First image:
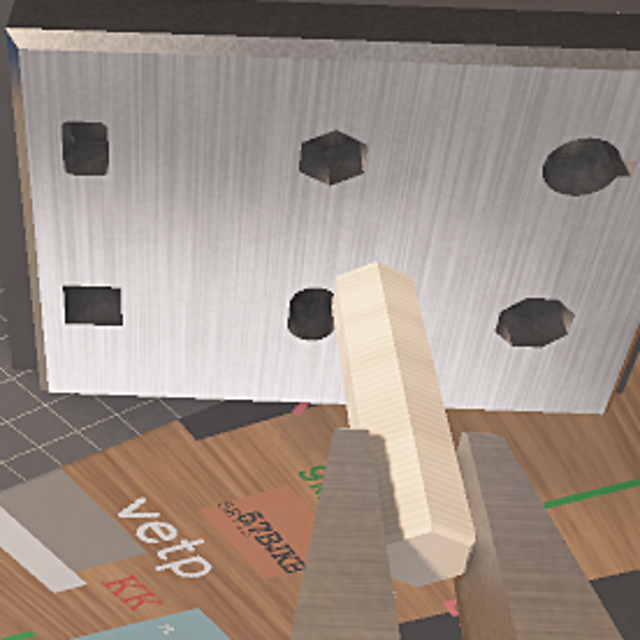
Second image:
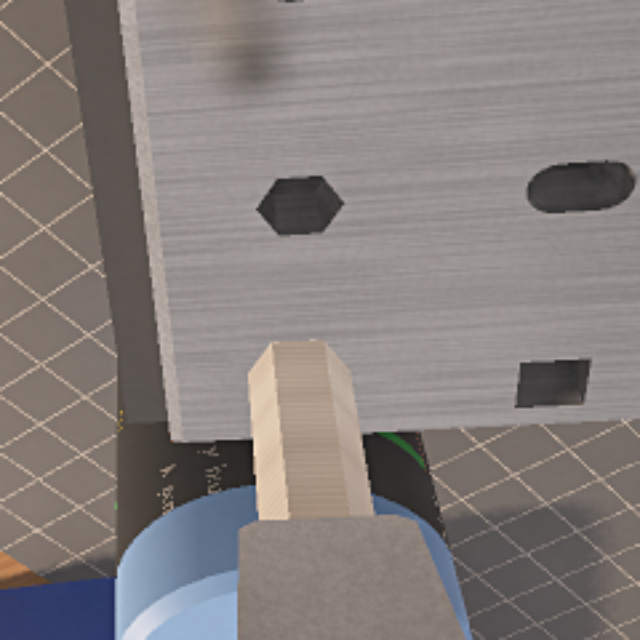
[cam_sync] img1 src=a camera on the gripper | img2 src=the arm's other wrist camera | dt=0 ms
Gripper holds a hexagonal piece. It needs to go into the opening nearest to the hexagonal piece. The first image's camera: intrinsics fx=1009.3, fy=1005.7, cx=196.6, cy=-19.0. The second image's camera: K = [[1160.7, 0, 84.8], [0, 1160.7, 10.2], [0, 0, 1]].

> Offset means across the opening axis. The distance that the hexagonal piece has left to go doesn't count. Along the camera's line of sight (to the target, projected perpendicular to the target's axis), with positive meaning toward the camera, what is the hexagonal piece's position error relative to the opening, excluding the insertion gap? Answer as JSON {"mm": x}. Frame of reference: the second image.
{"mm": 2}
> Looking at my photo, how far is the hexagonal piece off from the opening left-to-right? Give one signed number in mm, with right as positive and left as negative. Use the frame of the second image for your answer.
-3 mm
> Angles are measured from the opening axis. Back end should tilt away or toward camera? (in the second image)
away
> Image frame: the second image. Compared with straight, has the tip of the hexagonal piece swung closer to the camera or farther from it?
farther
